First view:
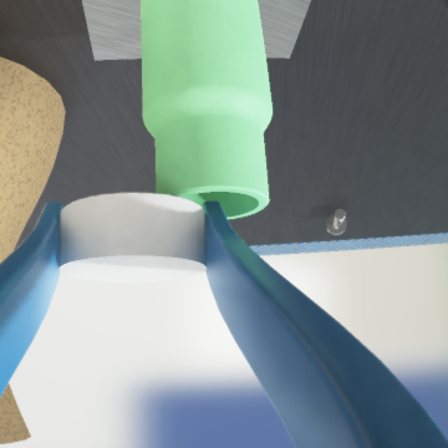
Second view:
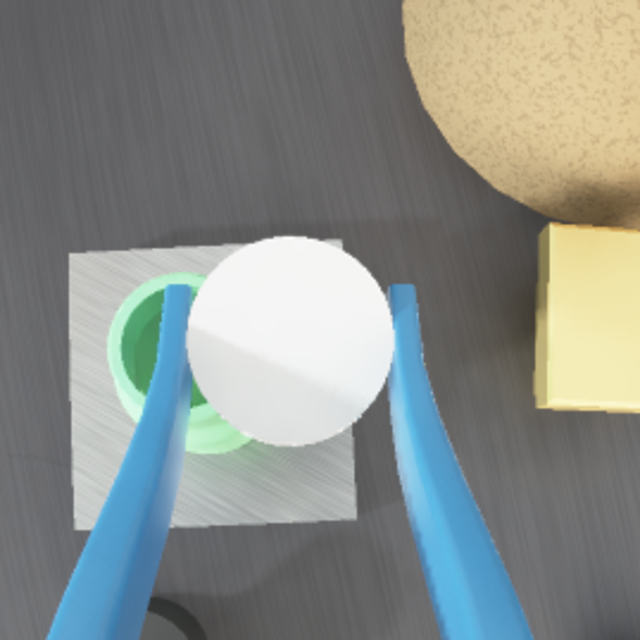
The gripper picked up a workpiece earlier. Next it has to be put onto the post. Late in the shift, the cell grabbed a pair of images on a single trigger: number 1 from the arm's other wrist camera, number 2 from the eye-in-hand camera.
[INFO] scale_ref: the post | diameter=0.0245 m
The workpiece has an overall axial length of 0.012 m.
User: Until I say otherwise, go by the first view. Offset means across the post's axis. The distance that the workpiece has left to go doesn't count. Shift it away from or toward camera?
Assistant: Away
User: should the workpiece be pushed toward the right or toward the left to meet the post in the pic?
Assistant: toward the right
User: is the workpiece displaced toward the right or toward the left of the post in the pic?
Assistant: toward the left
